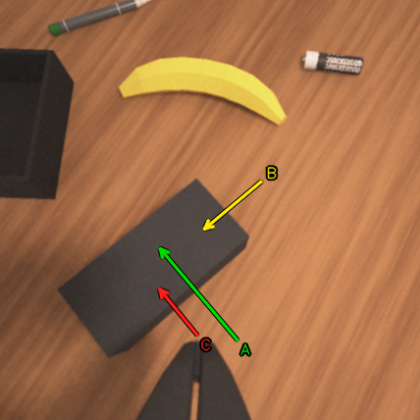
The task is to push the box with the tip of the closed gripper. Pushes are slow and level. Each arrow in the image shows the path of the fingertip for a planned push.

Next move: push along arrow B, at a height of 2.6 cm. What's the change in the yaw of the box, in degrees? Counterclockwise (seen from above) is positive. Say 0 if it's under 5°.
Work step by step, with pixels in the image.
The push goes from (261, 181) to (204, 228).
In the image, it goes mostly left.
The center of mass is at (161, 266).
The push's line passes through the center of mass.
Pushing left, through the center of mass, slides it with almost no turn.
Answer: 0
